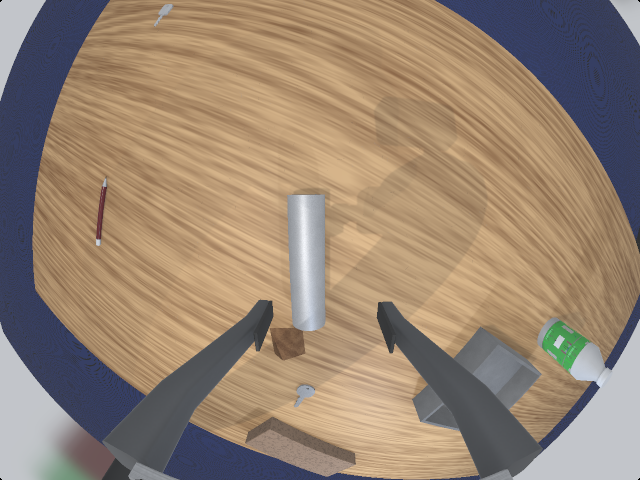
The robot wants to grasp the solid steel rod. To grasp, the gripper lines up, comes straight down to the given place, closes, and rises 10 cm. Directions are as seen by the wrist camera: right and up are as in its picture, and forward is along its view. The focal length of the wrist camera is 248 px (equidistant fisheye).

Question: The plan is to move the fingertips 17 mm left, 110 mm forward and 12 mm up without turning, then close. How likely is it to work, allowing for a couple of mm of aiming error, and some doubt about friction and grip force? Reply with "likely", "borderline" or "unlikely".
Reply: unlikely
